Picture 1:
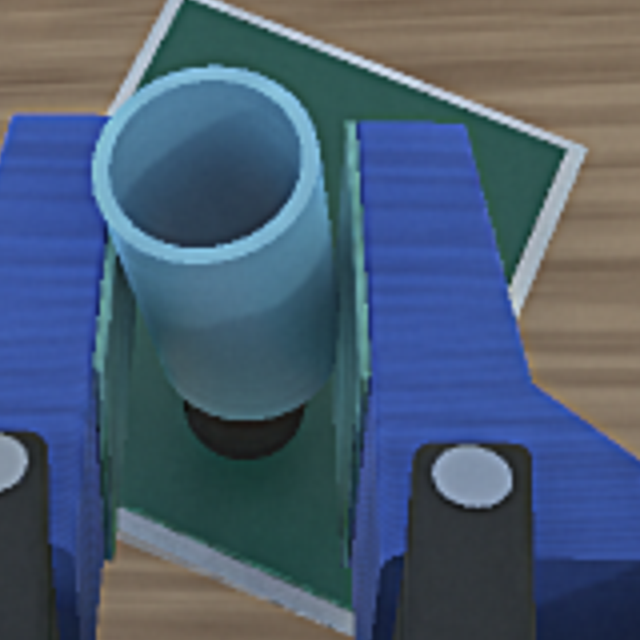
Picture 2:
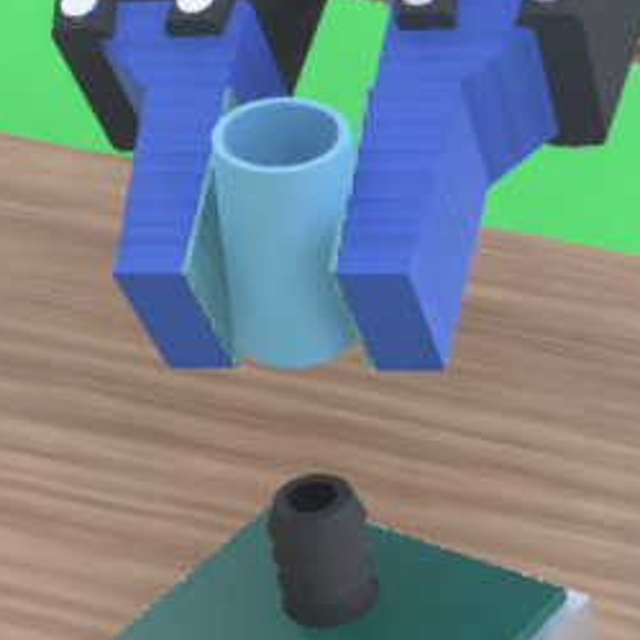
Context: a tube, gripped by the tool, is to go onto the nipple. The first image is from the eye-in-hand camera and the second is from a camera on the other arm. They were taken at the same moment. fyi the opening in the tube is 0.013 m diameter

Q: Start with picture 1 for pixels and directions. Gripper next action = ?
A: Tilt the tube's rear end 8° to the right and 6° toward the viewer, pivoting on its leading end. Move the tube 5.2 mm away from the viewer. Then guide it straight on.
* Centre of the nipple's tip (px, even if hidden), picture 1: [247, 354]
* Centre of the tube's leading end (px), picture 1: [250, 335]
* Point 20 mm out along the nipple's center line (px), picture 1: [251, 278]
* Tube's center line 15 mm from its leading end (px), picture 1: [227, 248]
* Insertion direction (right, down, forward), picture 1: [0.01, 0.36, 0.93]
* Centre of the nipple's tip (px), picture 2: [312, 496]
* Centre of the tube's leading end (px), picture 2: [296, 329]
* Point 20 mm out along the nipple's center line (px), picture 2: [285, 359]
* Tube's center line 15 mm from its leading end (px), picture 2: [287, 225]
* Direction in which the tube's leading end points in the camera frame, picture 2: [0.01, 0.76, 0.65]
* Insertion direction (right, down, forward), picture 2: [0.12, 0.83, 0.54]
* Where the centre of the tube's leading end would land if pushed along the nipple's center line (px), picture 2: [322, 472]
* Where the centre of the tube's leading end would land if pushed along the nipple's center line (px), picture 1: [246, 407]
